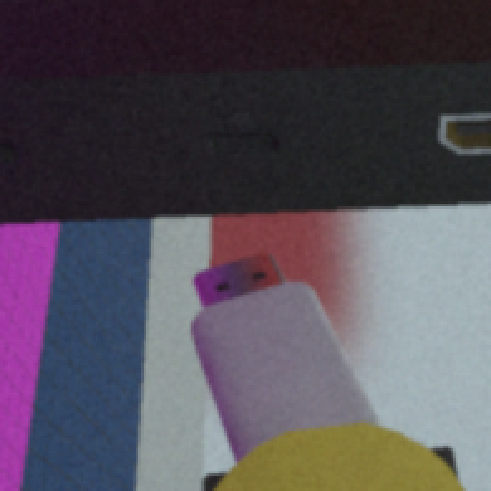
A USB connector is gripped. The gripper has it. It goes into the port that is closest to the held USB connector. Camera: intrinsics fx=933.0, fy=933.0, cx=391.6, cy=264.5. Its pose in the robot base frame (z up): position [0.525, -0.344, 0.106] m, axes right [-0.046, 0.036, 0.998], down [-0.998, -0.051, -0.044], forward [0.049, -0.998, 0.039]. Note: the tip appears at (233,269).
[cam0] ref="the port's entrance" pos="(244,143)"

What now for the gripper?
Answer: Swing the USB connector's tail end 18° left and 9° farther from the camera, pivoting on its tip. Shift the USB connector 7 mm farther from the camera. Then guide it straight in.
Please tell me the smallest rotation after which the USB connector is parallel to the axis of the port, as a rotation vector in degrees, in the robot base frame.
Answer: [-12, -15, 6]
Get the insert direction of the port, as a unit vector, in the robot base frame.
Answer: [0.78, -0.62, 0.00]
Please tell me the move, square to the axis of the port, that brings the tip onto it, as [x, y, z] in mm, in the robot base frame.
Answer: [-4.4, -5.5, -1.0]
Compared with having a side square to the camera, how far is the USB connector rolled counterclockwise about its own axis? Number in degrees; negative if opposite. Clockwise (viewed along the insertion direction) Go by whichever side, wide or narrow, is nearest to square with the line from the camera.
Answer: -9
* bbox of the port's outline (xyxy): [208, 133, 280, 153]
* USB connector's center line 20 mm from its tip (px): (296,417)
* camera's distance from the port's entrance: 11.8 cm
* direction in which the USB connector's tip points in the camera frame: [-0.38, -0.62, 0.68]
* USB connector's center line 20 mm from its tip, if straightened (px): (220,446)
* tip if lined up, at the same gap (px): (232,314)
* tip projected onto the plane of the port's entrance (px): (245,97)
